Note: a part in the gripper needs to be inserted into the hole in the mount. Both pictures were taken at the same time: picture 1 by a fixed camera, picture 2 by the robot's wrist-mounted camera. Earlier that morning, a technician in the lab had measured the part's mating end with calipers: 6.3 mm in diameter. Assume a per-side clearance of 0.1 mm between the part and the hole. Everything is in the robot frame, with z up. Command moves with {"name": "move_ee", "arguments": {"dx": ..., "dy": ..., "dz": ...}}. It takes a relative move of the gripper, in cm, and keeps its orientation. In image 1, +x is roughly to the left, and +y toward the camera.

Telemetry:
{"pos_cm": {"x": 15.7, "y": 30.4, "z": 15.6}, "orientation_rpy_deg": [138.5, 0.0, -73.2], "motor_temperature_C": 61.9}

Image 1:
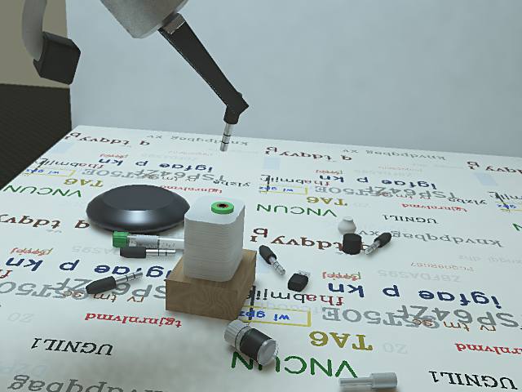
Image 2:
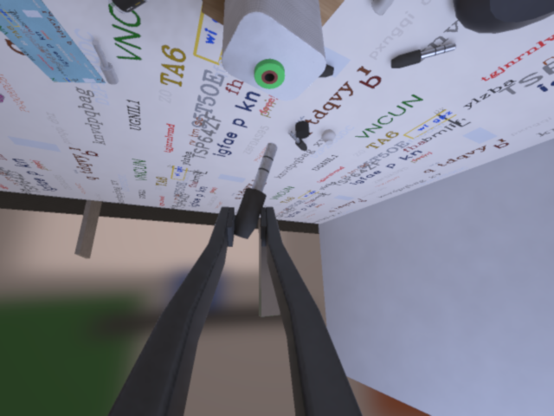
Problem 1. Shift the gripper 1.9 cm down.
{"name": "move_ee", "arguments": {"dx": 0.0, "dy": 0.0, "dz": -1.9}}
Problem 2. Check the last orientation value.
[138.5, 0.0, -73.2]
